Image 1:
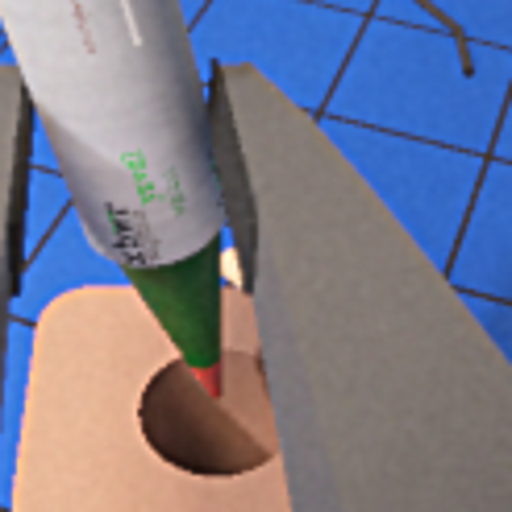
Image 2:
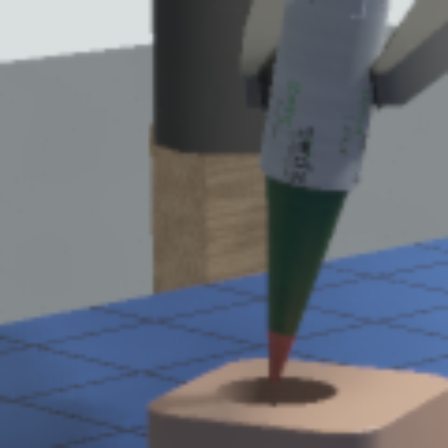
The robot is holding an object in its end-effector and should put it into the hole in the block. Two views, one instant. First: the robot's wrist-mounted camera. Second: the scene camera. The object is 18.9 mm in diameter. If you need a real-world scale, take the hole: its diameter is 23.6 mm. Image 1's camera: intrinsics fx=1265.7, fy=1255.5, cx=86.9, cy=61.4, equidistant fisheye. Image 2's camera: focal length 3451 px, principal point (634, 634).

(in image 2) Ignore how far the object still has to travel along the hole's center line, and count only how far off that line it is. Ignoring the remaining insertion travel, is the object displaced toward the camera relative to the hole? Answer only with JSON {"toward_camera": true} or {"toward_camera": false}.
{"toward_camera": true}
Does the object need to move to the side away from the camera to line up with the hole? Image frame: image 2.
Yes
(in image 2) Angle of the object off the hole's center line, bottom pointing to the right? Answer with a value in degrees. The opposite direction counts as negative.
-10
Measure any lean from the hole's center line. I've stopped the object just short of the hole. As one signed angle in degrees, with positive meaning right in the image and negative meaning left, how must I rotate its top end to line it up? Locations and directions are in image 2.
-10°
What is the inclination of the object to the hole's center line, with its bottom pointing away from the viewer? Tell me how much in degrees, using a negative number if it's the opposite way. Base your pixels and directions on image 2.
4
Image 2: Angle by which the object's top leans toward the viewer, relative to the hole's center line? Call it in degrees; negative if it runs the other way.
4
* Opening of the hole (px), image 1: (217, 410)
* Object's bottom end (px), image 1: (216, 393)
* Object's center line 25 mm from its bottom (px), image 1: (182, 288)
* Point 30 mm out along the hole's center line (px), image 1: (218, 280)
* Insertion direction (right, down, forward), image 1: [0.07, 0.77, 0.63]
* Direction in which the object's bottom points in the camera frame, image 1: [0.25, 0.75, 0.61]
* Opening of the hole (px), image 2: (276, 391)
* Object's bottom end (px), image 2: (273, 381)
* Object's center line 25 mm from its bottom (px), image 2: (295, 256)
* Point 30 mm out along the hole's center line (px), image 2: (274, 236)
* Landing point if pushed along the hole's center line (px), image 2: (273, 393)
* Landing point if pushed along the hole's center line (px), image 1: (216, 402)
